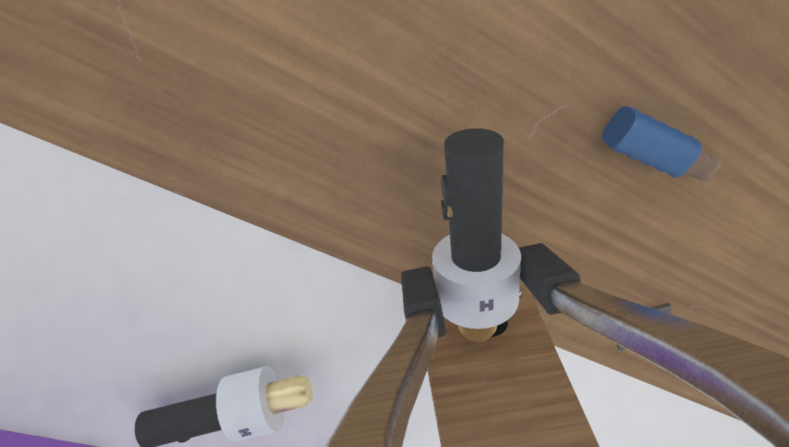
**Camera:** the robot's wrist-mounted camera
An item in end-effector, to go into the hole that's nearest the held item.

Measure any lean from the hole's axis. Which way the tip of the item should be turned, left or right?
It should be turned to the right.
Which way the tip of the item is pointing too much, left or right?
It points too much to the left.
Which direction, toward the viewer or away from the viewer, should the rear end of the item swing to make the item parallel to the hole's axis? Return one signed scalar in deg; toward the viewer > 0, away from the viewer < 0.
-1
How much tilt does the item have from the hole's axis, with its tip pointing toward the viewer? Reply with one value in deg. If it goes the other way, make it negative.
-1
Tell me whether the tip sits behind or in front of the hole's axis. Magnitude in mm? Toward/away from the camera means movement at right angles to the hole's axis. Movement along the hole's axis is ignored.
5.3 mm in front
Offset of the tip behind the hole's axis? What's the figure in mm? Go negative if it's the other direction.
-5.3
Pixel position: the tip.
(477, 330)
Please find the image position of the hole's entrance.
(488, 323)
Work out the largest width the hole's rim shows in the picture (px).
38
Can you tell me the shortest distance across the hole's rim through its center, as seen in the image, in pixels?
28
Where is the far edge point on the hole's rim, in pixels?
(487, 309)
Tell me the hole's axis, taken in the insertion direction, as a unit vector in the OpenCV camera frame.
[0.14, 0.80, 0.58]
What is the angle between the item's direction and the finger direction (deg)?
66
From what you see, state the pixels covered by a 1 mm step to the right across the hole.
3.5
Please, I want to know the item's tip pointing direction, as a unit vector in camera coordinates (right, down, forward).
[0.11, 0.79, 0.60]
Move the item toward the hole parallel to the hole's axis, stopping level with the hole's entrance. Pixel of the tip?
(478, 337)
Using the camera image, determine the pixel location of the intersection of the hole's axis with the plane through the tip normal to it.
(488, 316)
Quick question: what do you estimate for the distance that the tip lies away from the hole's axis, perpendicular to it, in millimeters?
6.3
